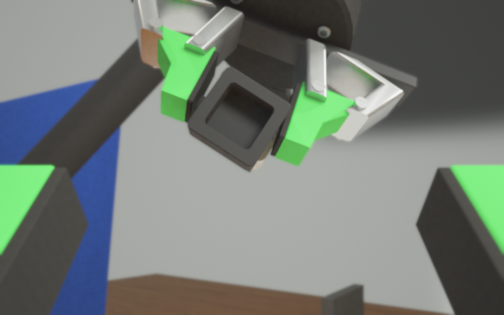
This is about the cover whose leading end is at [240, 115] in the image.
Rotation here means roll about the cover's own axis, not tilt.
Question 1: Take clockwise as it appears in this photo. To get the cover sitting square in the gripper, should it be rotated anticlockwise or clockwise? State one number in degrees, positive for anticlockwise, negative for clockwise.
+12
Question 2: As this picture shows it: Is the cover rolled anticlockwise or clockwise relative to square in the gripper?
Clockwise
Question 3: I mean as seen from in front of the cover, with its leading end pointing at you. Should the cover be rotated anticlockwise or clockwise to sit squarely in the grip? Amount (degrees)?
12 degrees anticlockwise
